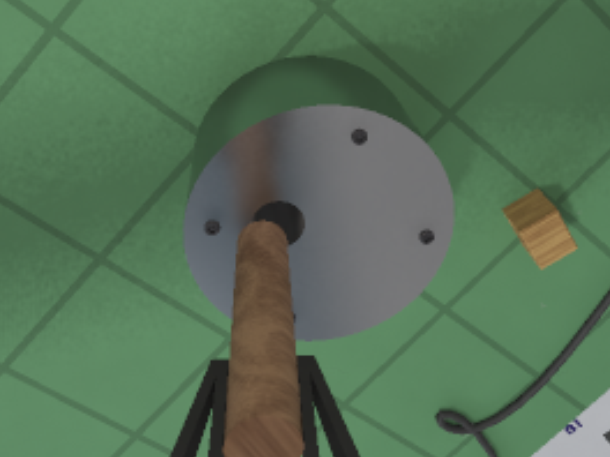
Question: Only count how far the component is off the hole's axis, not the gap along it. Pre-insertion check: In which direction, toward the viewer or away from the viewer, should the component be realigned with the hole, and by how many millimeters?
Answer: Toward the viewer, 3.3 mm
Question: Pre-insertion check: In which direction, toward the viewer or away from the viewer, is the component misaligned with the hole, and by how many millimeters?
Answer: Away from the viewer, 3.3 mm
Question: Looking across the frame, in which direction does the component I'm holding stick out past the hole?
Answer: To the left.
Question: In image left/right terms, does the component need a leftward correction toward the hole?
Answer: No
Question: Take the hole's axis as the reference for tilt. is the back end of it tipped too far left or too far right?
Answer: left
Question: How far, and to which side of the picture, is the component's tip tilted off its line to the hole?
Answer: 2° to the right
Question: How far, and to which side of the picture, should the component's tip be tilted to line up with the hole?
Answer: 2° to the left
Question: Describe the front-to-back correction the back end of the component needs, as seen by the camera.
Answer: Leaning away from the camera
